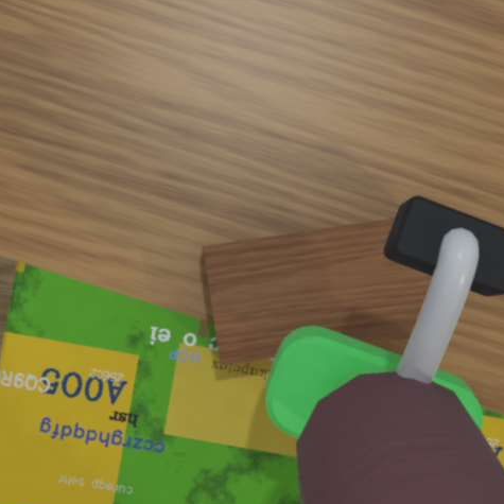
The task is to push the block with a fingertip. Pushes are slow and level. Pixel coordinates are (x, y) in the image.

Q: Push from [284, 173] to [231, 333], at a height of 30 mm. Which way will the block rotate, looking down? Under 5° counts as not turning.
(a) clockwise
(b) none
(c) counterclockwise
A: c
